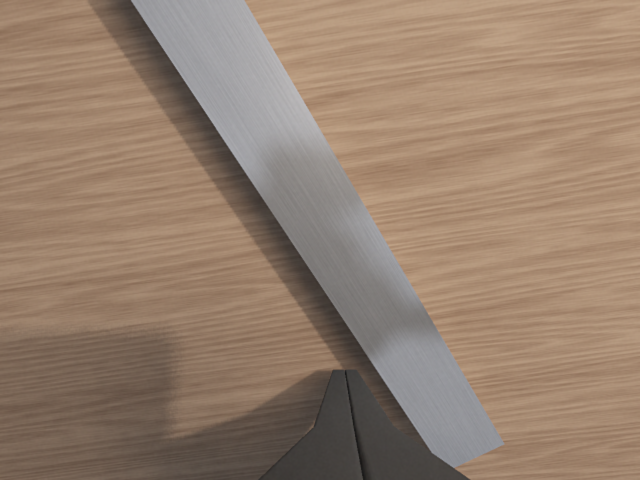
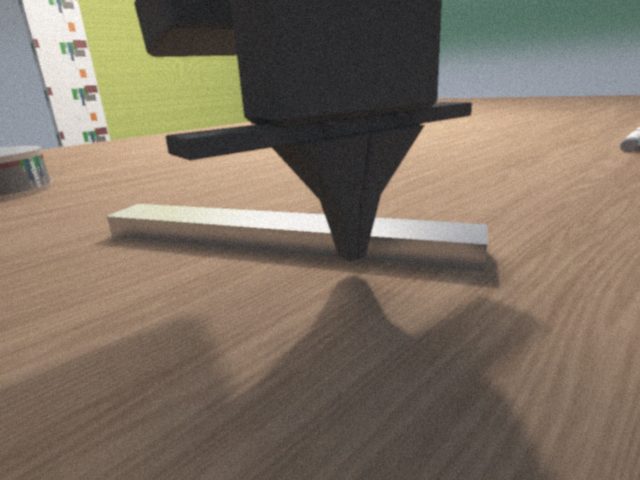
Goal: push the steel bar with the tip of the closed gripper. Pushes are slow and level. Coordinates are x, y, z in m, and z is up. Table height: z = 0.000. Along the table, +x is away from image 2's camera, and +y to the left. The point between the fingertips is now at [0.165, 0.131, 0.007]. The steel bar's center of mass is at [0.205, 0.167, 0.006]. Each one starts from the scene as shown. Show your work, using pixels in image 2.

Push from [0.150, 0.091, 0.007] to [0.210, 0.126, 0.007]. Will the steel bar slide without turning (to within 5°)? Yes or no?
Center of mass: [276, 230]
Path: [460, 268] to [355, 222]
Looking along the push, its line passes 0.038 m right of the center of mass.
Pushing on the right turns it counterclockwise.
Answer: No

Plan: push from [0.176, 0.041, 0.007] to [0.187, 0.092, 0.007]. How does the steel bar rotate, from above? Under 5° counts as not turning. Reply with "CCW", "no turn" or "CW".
Center of mass: [276, 230]
Path: [555, 235] to [432, 232]
Looking along the push, its line passes 0.001 m left of the center of mass.
That leaves almost no lever to turn it.
Answer: no turn

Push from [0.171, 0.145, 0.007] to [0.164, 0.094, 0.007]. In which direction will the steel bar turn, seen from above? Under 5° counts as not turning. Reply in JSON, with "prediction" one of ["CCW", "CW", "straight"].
Center of mass: [276, 230]
Path: [319, 252] to [441, 251]
Looking along the push, its line passes 0.031 m right of the center of mass.
The fingertip meets that side 77° from head-on, so it slides along it, and the force ends up near the center of mass.
Answer: {"prediction": "straight"}

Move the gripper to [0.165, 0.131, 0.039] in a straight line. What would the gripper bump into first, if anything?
Path of the gripper's tip: [352, 257] to [349, 180]
Height above the table: 0.007 m to 0.039 m
Nothing is in the way.
Answer: Nothing

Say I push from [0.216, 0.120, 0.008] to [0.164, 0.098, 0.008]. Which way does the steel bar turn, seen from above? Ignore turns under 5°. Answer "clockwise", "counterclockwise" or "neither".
Center of mass: [276, 230]
Path: [365, 215] to [431, 251]
Looking along the push, its line passes 0.047 m left of the center of mass.
Pushing on the left turns it clockwise.
Answer: clockwise

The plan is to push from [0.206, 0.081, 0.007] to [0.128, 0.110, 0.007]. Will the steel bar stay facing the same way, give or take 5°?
Center of mass: [276, 230]
Path: [443, 218] to [422, 297]
Looking along the push, its line passes 0.080 m left of the center of mass.
Pushing on the left turns it clockwise.
Answer: No

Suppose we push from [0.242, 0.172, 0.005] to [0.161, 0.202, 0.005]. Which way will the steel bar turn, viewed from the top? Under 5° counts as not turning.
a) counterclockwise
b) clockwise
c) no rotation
Center of mass: [276, 230]
Path: [274, 211] to [182, 273]
Looking along the push, its line passes 0.018 m right of the center of mass.
Pushing on the right turns it counterclockwise.
Answer: a

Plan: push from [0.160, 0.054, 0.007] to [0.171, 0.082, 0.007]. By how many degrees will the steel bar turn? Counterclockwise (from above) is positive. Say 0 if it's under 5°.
Center of mass: [276, 230]
Path: [544, 250] to [465, 243]
The line of the push goes through the center of mass.
That leaves almost no lever to turn it.
Answer: 0
